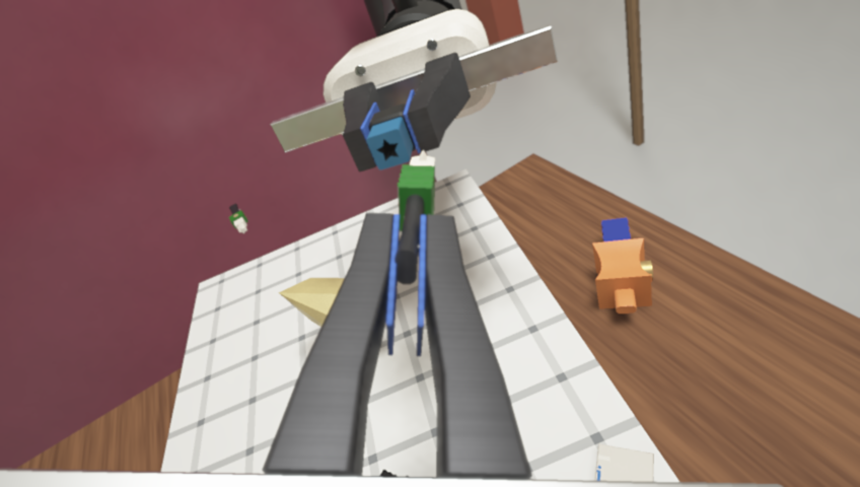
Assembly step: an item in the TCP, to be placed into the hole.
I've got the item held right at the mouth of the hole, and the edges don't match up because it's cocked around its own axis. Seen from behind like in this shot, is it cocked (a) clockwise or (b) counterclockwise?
a
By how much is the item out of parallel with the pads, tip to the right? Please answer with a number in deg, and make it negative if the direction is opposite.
3
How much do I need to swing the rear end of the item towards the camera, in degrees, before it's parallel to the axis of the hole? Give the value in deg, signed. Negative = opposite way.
0
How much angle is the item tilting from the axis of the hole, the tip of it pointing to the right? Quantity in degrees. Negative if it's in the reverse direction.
0
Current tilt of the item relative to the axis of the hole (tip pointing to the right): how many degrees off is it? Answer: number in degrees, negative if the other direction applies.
0
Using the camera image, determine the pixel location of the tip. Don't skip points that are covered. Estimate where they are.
[423, 160]
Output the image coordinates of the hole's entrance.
[388, 150]
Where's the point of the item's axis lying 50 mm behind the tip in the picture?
[410, 241]
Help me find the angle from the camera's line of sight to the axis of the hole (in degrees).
23°
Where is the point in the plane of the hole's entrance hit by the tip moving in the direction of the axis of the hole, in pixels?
[423, 158]
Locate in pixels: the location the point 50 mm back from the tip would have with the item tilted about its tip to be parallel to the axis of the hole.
[410, 241]
